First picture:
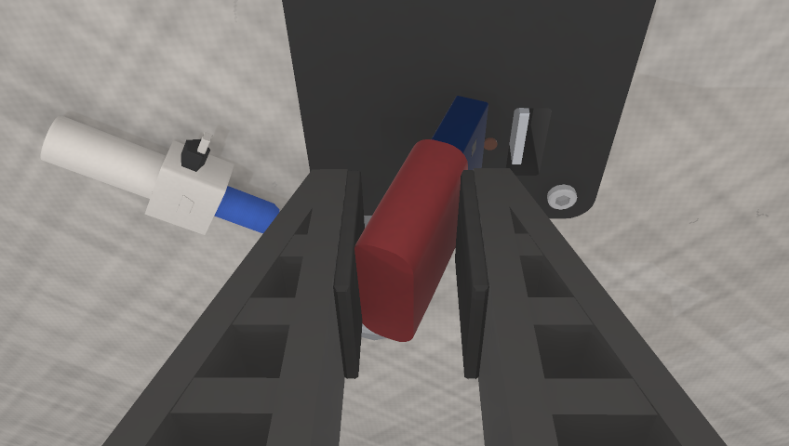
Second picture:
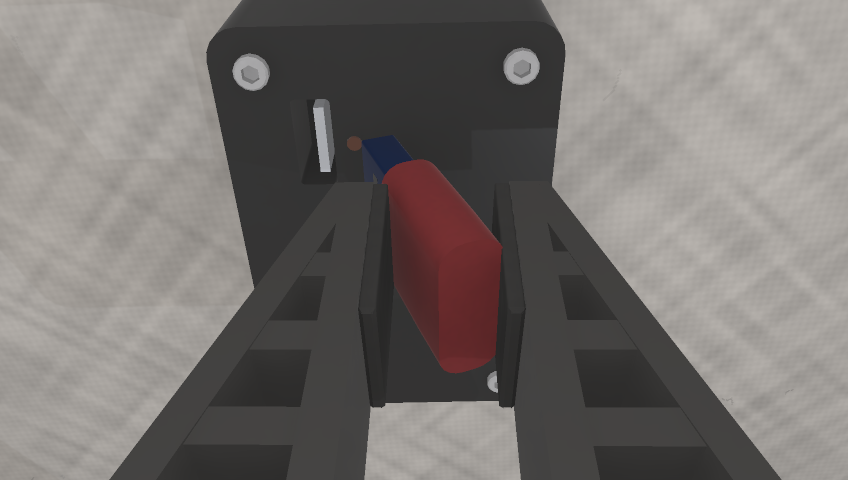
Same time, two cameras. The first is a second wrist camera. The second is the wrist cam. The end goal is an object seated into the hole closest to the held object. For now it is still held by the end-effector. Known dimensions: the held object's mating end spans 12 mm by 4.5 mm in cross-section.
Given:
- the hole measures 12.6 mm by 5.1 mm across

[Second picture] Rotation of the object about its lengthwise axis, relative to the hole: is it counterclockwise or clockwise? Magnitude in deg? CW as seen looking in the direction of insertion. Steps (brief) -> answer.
Across its leading end, its midline runs from [363, 180] to [395, 174]
Matched to the hole, that would run from [363, 180] to [395, 174]
So it's rolled about 0°
So: 0°
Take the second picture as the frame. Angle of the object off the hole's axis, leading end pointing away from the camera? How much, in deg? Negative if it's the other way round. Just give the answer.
6
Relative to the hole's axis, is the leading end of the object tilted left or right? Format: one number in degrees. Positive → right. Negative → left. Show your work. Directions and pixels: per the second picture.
Leading end at [379, 177]
20 mm back along its center line: [434, 257]
If it were straight, that would be at [372, 267]
The difference has a component of 60.1 px right
At about 8.98 px/mm, that's 60.1 / 8.98 = 6.7 mm
Its tail end leans asin(6.7 / 20) = 20° that way, so its leading end points left
So: -20
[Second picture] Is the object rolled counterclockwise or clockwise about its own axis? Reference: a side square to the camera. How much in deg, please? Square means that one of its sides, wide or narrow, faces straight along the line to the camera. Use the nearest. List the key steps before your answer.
Across its leading end, its midline runs from [363, 180] to [395, 174]
Square to the camera, that would run from [366, 186] to [393, 168]
So it's rolled about 27° clockwise
So: Clockwise, 27°
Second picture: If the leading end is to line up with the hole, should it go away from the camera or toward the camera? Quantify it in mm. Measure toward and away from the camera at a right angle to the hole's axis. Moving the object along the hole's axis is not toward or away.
Toward, 1.8 mm
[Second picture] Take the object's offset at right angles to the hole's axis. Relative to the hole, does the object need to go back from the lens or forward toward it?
Forward toward the lens, 1.8 mm.
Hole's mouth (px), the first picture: [527, 143]
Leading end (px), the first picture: [469, 133]
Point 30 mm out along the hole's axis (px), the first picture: [554, 315]
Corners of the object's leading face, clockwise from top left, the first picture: [456, 94], [489, 101], [481, 169], [452, 161]
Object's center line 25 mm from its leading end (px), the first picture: [400, 265]
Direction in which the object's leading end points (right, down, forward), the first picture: [0.39, -0.69, 0.61]
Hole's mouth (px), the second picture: [314, 143]
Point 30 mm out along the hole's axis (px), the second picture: [276, 282]
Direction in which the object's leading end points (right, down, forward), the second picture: [-0.36, -0.52, 0.78]
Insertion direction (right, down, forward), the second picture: [-0.01, -0.57, 0.82]
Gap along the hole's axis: 2.7 mm
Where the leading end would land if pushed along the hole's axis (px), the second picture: [380, 167]
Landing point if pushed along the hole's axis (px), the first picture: [469, 121]
